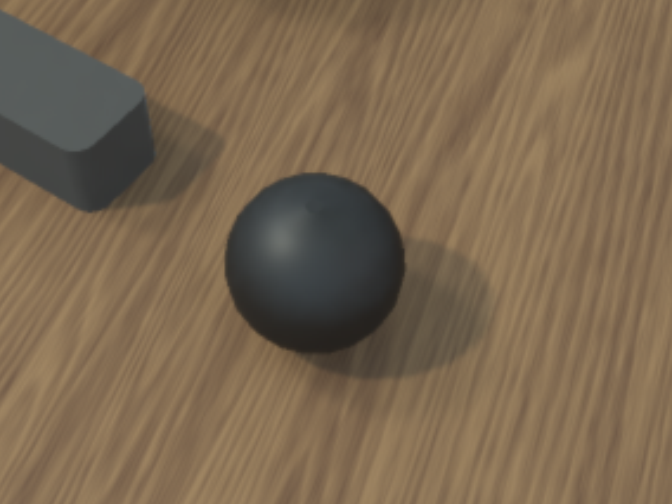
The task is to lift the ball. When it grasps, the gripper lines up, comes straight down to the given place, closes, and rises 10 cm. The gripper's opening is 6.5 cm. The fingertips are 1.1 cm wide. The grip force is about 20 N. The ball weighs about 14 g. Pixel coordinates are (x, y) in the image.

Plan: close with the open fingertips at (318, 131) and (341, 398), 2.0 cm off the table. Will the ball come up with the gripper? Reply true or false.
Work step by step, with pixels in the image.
Way in: clear.
The fingers overlap it by 1.5 cm from their tips.
Width at the pads: 3.4 cm
Once gripped, the pads press on it about 10° from head-on.
Weight: about 14 g
Center of mass: (314, 263), 0.3 cm horizontally from the middle of where it's gripped
The pads can hold that.
Answer: true
